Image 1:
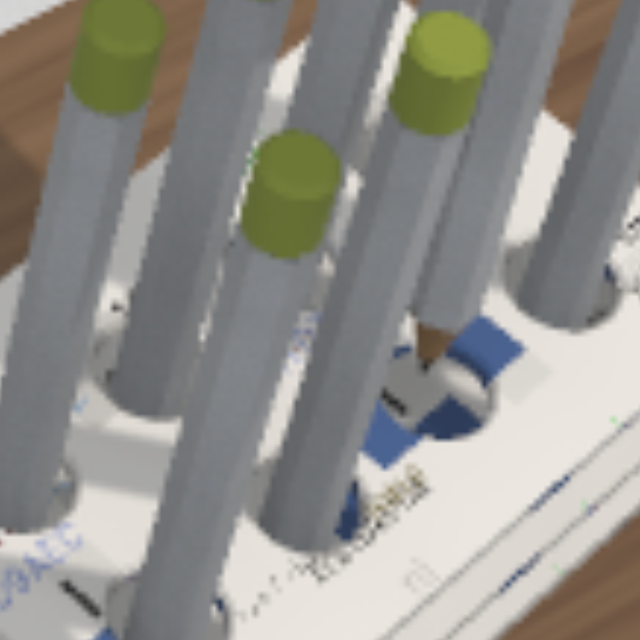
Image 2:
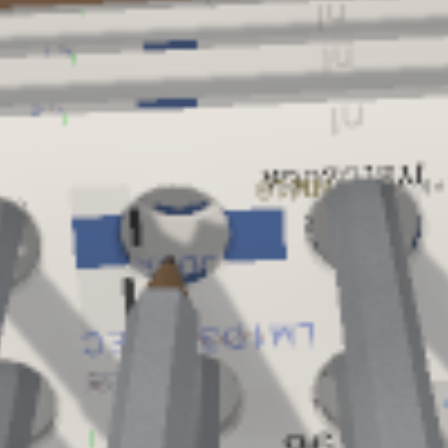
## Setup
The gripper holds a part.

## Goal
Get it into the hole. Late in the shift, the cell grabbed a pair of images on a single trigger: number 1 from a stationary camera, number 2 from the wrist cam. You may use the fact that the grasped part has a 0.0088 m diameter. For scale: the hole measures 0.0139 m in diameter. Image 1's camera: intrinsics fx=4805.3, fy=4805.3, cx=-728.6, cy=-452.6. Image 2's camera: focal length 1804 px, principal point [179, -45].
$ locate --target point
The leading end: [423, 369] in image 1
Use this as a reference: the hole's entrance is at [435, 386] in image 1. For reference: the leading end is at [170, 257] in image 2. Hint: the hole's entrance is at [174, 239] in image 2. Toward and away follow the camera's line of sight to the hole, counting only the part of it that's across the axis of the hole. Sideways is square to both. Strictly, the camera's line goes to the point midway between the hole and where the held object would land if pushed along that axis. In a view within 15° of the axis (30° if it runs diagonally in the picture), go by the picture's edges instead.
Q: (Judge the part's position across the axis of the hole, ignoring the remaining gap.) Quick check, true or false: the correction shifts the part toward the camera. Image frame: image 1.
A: True
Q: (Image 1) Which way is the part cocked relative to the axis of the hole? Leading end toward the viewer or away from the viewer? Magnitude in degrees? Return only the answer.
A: 4° toward
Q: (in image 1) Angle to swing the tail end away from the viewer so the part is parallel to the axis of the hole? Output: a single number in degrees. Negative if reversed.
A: -4
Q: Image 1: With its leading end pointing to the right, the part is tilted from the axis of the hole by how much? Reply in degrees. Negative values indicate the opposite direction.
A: 2
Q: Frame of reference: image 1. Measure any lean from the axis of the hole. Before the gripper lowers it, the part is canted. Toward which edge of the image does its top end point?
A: Left
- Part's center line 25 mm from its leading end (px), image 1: [462, 236]
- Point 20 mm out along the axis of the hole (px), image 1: [468, 290]
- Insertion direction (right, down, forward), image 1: [-0.01, 0.69, 0.73]
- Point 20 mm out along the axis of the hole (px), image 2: [170, 325]
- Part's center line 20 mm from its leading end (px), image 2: [158, 353]
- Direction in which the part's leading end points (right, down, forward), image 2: [0.06, -0.40, 0.92]
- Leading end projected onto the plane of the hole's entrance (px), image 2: [170, 256]
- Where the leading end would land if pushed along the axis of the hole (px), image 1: [423, 370]
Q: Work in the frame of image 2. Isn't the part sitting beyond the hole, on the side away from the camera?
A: Yes
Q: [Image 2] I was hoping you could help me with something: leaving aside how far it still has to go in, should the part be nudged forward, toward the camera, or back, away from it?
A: forward
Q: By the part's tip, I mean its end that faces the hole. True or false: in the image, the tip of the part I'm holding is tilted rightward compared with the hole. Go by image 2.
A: True
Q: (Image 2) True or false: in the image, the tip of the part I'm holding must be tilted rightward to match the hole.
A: False
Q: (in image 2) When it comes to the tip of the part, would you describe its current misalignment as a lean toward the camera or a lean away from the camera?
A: Toward
